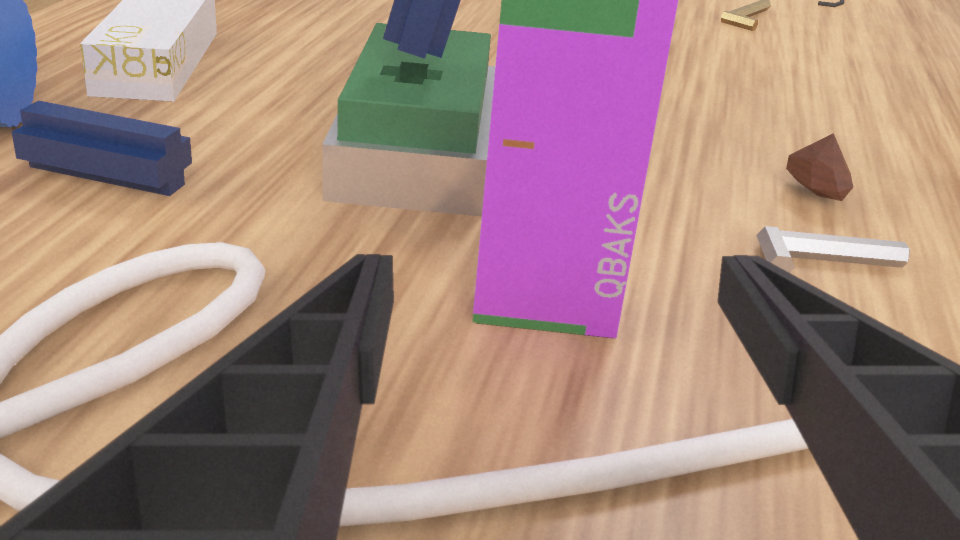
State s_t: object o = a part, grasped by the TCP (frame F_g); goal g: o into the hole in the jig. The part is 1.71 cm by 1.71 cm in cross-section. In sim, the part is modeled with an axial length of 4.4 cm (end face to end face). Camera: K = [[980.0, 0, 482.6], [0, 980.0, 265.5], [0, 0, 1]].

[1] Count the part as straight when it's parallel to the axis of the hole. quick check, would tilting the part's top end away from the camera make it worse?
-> no
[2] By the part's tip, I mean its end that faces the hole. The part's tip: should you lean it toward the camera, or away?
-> toward
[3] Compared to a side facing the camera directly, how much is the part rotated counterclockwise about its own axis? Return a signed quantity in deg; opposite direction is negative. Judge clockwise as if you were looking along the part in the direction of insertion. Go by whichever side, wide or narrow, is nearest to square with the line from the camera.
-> 2.6
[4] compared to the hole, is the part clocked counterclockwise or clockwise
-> counterclockwise
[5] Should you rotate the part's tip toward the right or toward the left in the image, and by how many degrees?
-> Toward the right, 14.3°
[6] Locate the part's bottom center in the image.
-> [413, 43]
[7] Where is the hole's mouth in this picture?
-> [411, 72]
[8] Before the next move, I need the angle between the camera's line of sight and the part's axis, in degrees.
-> 70.8
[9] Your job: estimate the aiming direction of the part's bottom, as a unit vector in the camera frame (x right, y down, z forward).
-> [-0.33, 0.80, 0.50]
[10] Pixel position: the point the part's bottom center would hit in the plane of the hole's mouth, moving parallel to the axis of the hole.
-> [411, 72]
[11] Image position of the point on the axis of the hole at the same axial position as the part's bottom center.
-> [413, 43]
